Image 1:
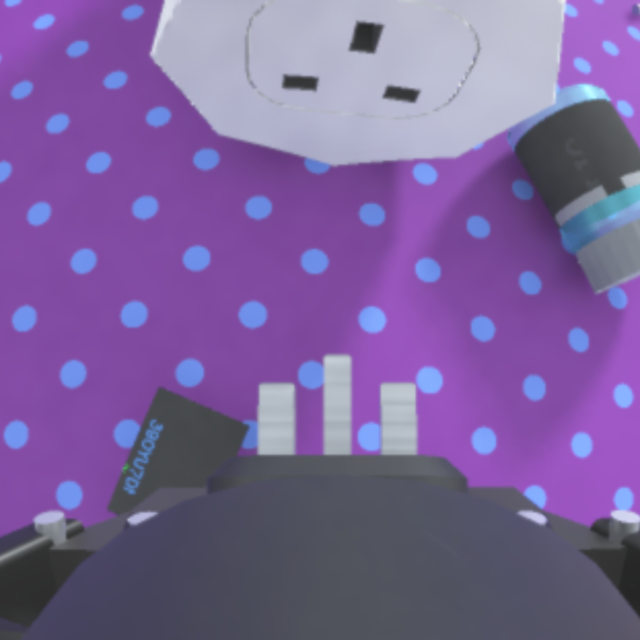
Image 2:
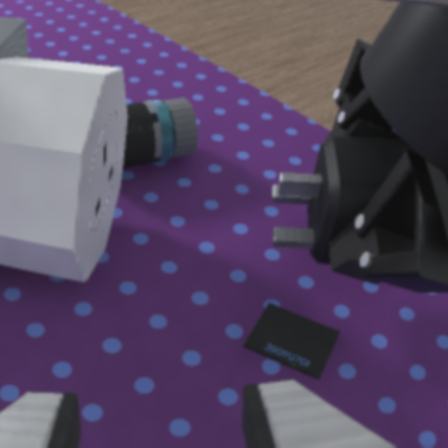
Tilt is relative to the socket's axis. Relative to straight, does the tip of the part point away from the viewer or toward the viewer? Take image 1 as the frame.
away
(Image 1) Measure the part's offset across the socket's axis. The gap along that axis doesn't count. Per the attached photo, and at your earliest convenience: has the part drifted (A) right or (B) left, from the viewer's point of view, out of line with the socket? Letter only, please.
B
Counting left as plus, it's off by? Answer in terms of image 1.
2.4 mm
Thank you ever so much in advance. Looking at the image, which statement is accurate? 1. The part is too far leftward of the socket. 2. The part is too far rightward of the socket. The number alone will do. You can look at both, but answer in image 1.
1
